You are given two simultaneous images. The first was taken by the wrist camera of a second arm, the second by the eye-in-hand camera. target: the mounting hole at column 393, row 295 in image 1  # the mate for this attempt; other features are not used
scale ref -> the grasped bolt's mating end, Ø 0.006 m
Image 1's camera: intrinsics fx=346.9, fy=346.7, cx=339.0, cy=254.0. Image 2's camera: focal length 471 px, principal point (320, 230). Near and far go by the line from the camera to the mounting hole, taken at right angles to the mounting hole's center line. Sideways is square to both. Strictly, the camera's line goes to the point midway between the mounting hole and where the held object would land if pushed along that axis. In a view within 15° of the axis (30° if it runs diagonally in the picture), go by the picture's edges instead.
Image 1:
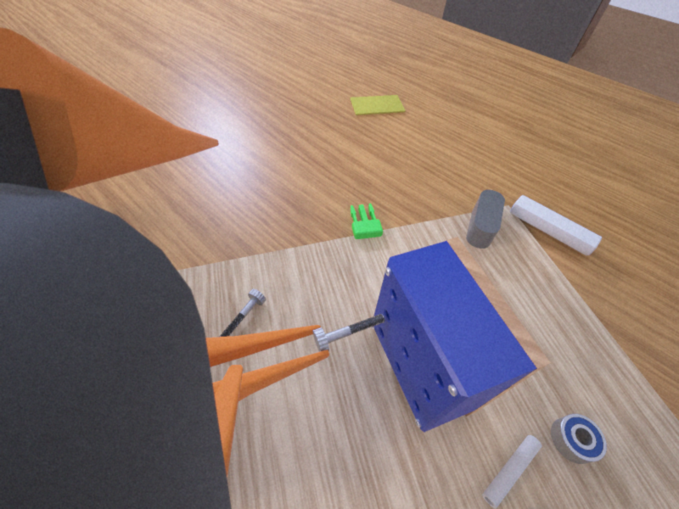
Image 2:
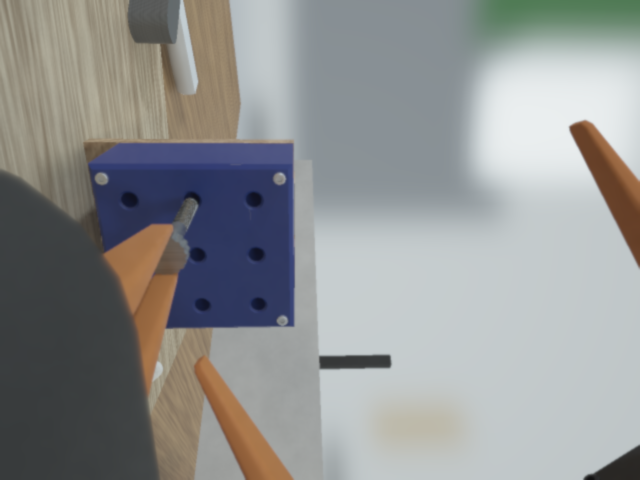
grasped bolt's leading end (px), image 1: (382, 317)
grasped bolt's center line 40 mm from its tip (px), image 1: (322, 340)
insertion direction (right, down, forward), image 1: [0.94, -0.26, 0.24]
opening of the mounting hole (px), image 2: (253, 200)
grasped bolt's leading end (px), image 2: (190, 205)
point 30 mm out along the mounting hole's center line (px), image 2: (246, 228)
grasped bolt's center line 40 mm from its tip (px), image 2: (166, 251)
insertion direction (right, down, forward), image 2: [-0.05, -0.40, 0.92]
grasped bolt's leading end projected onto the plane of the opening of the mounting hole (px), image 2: (192, 202)
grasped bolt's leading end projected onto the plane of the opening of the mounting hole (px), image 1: (387, 316)
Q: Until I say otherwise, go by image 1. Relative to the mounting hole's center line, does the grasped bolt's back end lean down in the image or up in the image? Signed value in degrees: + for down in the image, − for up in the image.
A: 2
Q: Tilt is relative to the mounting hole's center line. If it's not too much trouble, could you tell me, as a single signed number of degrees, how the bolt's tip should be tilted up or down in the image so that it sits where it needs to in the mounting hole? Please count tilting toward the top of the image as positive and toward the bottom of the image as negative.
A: -2°
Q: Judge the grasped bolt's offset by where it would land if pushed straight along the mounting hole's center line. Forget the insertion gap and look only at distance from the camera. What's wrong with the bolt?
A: Too far from the camera.
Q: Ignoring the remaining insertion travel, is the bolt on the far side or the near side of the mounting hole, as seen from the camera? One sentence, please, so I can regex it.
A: It is on the far side.
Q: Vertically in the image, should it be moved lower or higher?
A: Higher
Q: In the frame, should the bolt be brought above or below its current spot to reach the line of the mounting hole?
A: Above
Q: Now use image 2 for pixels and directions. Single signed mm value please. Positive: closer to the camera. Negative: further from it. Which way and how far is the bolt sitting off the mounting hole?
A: -11
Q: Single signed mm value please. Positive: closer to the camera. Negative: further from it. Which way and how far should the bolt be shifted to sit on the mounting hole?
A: 11
